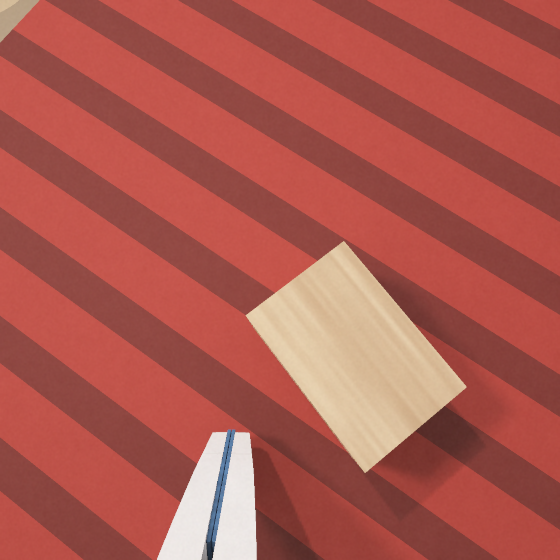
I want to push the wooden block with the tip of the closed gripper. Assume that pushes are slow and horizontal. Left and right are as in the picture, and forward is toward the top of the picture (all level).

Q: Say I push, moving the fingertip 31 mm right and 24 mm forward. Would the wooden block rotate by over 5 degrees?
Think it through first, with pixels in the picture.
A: The push goes from (232, 444) to (329, 366).
In the picture, it goes mostly right.
The center of mass is at (347, 353). Projected to the push's height, it's at (343, 355).
The push's line passes through the center of mass.
Pushing right, through the center of mass, slides it with almost no turn.
Answer: No

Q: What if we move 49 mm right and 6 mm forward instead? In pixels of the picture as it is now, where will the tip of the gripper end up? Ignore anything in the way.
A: (388, 422)
